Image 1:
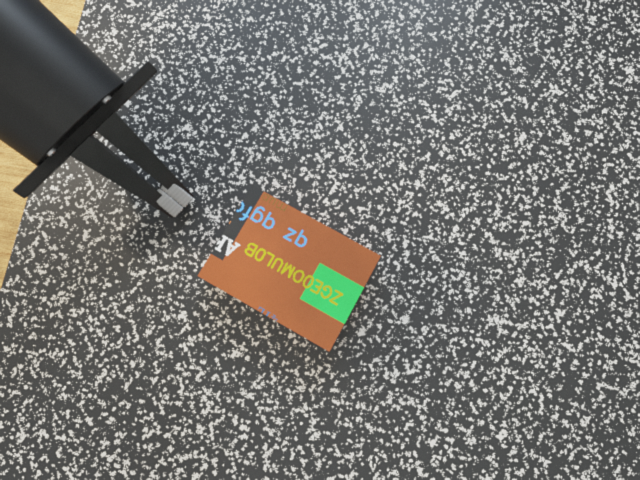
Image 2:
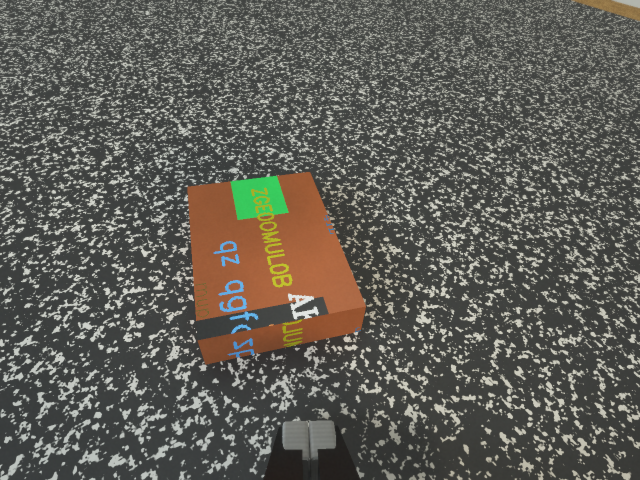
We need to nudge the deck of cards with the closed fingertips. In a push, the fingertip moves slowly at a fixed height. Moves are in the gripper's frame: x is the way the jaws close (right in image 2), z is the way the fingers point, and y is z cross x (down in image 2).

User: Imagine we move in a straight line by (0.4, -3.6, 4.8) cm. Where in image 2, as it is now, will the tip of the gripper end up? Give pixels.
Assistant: (316, 279)

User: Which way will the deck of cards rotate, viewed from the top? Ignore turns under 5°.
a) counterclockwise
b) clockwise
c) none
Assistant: a
